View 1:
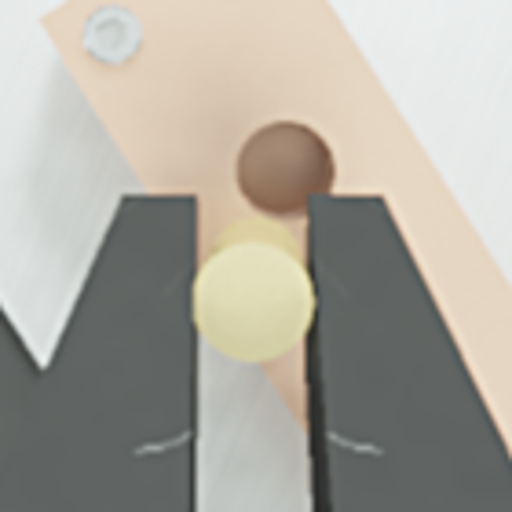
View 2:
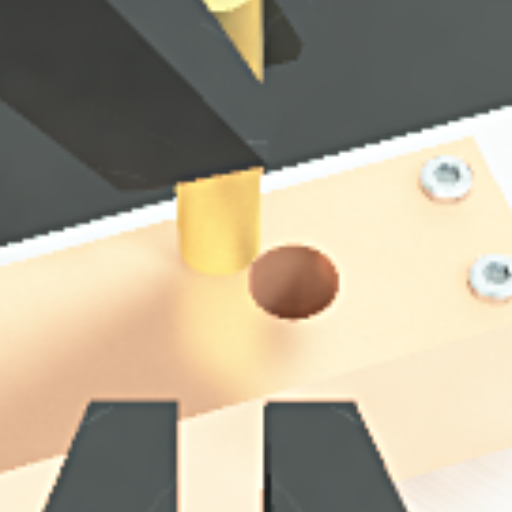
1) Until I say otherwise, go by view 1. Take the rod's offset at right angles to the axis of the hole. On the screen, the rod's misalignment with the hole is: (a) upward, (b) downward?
(b) downward
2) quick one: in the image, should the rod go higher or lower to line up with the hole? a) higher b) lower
a
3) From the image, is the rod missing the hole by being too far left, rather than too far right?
Yes
